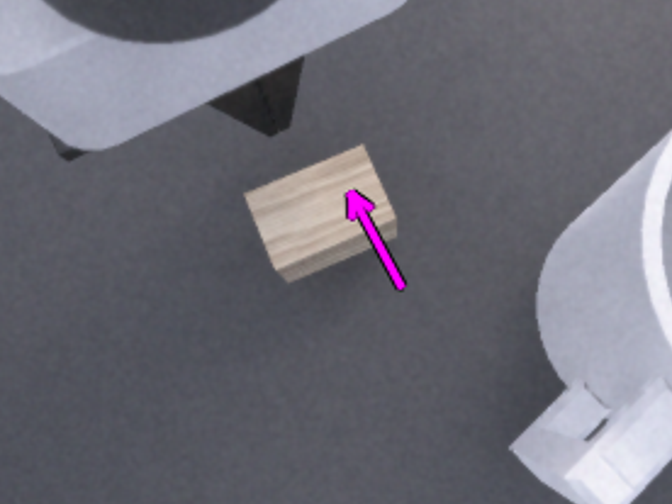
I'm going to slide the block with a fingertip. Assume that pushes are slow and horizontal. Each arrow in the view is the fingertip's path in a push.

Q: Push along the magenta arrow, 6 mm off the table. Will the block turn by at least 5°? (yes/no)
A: yes
